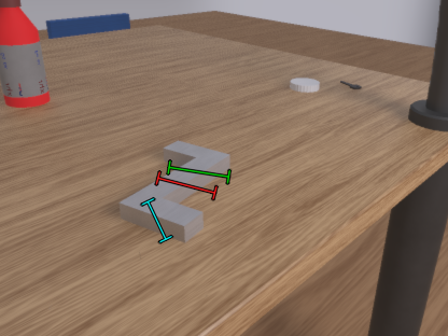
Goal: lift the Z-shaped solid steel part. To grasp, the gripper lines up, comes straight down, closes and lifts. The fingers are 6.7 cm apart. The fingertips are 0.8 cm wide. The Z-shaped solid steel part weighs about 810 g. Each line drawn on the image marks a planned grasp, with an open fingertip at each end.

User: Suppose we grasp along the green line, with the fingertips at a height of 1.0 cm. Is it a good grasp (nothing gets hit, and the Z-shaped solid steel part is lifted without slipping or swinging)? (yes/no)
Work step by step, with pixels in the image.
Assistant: Open fingertips: (169, 167) and (228, 176)
Way in: clear.
The fingers overlap it by 0.7 cm from their tips.
Width at the pads: 2.9 cm
Once gripped, the pads press on it about 15° from head-on.
Weight: about 810 g
Center of mass: (180, 183), 2.8 cm horizontally from the middle of where it's gripped
That's more twist than the pads can resist.
Answer: no
